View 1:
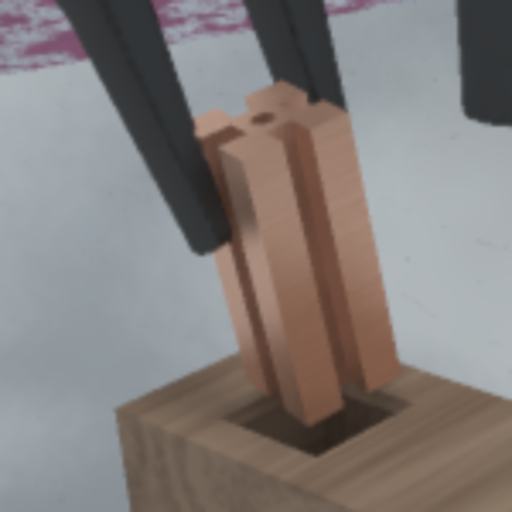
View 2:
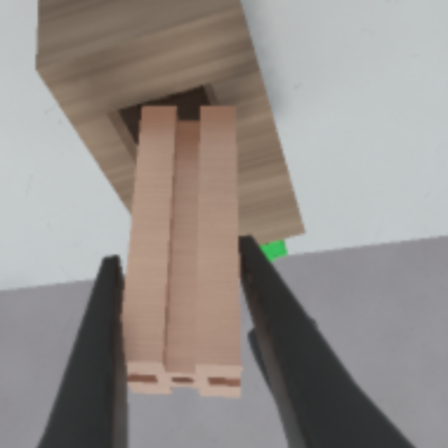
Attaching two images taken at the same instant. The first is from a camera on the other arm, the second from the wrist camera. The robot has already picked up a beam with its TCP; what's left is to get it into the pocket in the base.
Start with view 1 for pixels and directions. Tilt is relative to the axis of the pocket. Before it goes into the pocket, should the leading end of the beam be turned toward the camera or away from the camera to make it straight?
toward

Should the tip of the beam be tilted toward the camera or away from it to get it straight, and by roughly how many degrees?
Toward the camera, 9.0°

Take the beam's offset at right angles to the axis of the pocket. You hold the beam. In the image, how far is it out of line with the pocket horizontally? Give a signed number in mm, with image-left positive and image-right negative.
-1.6 mm

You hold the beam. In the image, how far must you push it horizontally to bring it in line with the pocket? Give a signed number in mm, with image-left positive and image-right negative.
+1.6 mm

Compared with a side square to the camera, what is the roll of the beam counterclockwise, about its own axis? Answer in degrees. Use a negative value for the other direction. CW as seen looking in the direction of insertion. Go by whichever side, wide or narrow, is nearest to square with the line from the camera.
26.4

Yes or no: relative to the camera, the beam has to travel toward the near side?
Yes

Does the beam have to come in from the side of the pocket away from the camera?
Yes

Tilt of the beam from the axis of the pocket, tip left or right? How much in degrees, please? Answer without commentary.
6.6° right

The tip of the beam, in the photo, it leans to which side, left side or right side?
right

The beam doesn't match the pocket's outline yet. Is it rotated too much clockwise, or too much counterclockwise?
It's rotated too much clockwise.

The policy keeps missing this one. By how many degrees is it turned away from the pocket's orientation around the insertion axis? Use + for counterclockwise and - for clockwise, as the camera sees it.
-11.8°
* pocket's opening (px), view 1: (317, 411)
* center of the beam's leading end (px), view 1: (324, 378)
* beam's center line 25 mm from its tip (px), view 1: (296, 259)
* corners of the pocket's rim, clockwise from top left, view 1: (235, 417), (319, 375), (399, 405), (316, 449)
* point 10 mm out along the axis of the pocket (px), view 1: (313, 359)
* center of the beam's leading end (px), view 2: (191, 132)
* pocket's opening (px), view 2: (173, 130)
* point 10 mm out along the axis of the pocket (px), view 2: (178, 165)
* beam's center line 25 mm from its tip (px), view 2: (187, 236)
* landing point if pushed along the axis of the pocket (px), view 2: (188, 119)
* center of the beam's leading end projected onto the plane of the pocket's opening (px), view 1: (326, 398)
